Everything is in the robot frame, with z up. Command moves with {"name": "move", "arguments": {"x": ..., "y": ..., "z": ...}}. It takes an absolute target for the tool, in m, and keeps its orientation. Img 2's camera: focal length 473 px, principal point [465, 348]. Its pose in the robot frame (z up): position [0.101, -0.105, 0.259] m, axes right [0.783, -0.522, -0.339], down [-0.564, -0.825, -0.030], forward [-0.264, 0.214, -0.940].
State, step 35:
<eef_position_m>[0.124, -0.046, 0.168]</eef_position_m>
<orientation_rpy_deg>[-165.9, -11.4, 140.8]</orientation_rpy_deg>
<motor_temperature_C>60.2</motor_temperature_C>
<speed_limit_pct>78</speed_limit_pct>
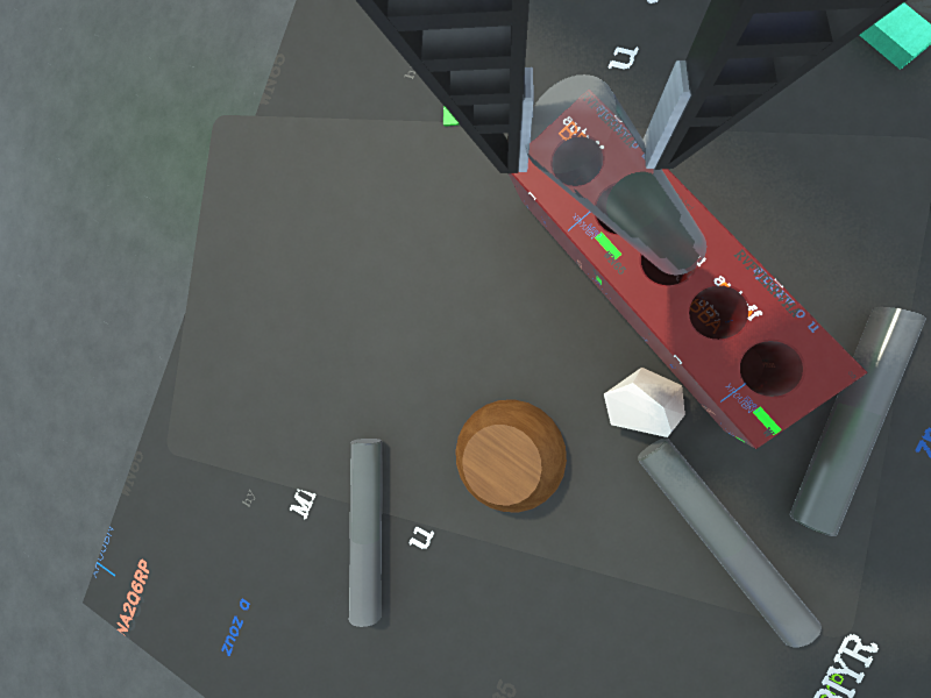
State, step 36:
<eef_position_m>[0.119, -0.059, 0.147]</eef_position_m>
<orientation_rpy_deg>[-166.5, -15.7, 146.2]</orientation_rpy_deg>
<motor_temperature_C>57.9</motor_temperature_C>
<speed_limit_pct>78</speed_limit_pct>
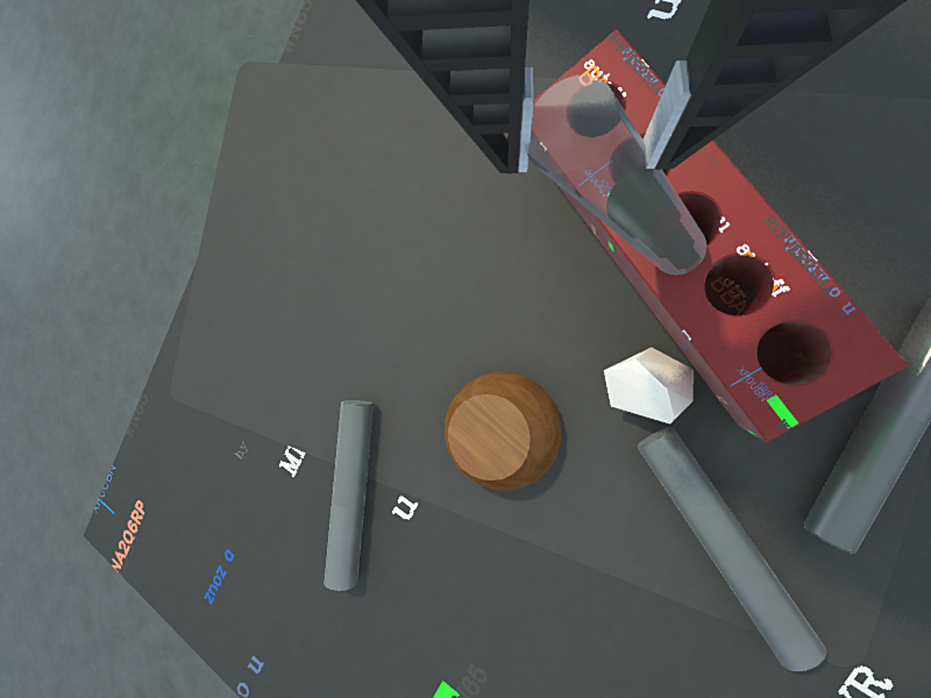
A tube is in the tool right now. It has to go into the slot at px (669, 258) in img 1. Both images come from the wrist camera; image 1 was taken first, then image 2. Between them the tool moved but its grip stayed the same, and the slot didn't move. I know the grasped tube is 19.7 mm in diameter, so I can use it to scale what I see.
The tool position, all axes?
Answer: [0.119, -0.059, 0.147]
